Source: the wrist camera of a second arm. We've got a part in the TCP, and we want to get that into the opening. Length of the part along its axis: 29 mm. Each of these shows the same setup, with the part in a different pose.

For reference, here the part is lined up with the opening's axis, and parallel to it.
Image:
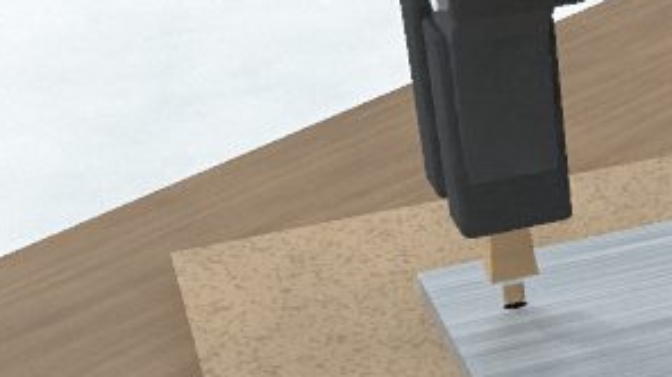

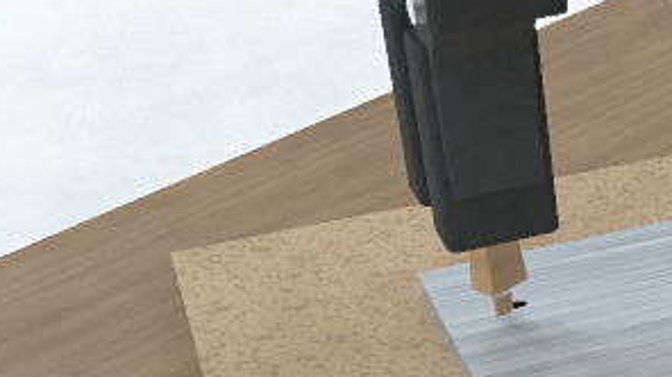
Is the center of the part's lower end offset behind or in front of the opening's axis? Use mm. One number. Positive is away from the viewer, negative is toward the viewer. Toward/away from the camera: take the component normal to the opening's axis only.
-3.9
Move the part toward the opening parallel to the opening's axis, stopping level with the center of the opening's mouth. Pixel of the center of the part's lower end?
(505, 317)
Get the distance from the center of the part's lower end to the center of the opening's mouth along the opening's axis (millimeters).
1.1 mm

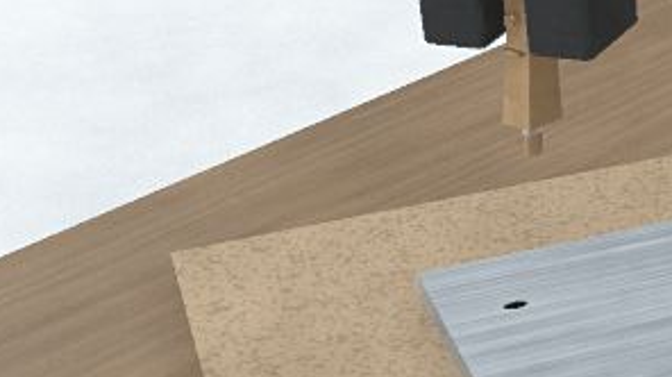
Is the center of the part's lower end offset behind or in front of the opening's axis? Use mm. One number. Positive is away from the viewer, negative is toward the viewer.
-7.1
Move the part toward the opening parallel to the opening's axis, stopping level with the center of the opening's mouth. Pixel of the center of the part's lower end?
(551, 322)
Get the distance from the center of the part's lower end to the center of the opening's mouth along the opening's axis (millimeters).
29.6 mm

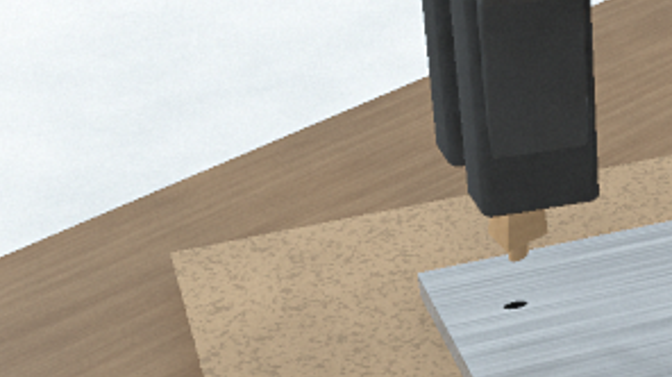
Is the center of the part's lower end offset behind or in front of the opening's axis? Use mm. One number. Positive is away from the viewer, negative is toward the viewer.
-4.2
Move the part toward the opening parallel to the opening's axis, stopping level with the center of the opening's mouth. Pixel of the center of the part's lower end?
(525, 316)
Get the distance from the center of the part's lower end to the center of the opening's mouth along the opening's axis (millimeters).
11.0 mm

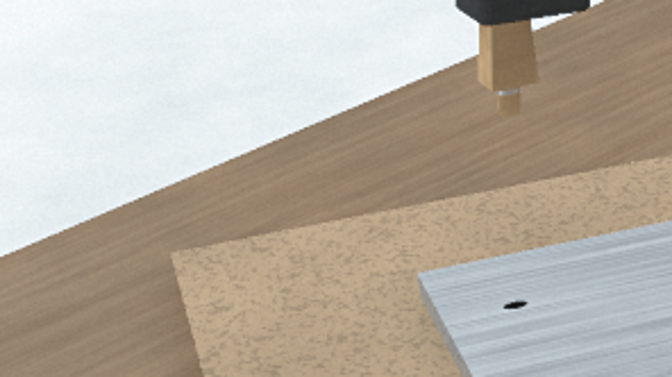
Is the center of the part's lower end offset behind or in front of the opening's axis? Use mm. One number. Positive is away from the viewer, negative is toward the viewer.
-0.5
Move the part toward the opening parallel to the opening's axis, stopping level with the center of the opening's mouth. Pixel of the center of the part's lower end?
(532, 304)
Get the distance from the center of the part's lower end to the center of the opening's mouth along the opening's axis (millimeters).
33.6 mm

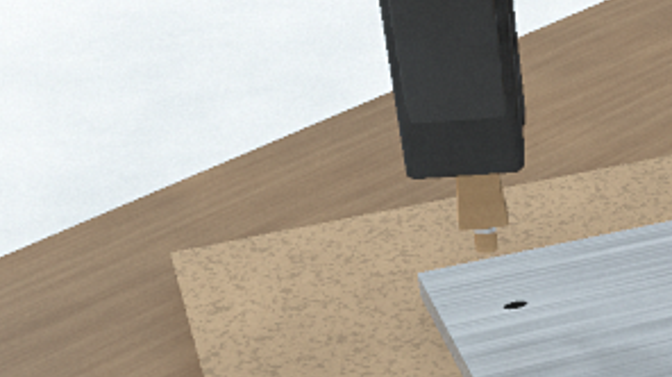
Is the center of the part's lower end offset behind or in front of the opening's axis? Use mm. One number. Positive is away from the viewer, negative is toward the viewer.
-0.8
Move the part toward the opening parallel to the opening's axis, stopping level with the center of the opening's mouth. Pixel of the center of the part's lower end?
(495, 309)
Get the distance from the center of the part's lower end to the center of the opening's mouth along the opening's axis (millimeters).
11.0 mm

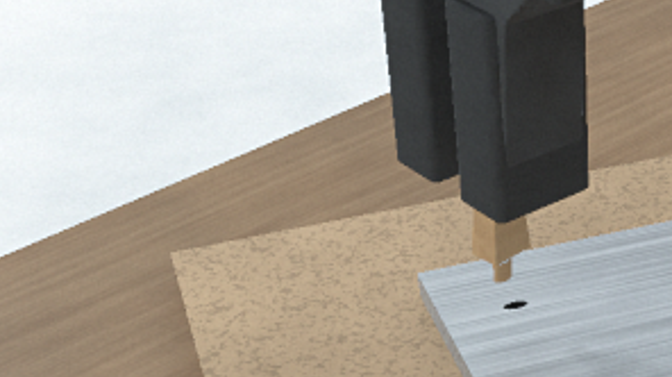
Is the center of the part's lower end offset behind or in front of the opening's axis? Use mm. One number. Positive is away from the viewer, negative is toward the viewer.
-6.5
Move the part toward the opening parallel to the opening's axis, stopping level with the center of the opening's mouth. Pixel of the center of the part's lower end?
(509, 325)
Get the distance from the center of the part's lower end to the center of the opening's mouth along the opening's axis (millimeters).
8.6 mm

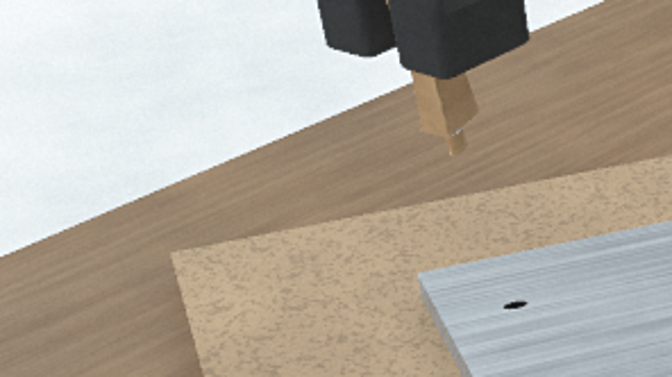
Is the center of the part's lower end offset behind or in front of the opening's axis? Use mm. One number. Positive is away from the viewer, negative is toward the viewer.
-1.2
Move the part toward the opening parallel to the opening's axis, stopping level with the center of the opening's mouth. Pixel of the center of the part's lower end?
(481, 312)
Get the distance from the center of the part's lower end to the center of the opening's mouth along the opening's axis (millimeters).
28.8 mm
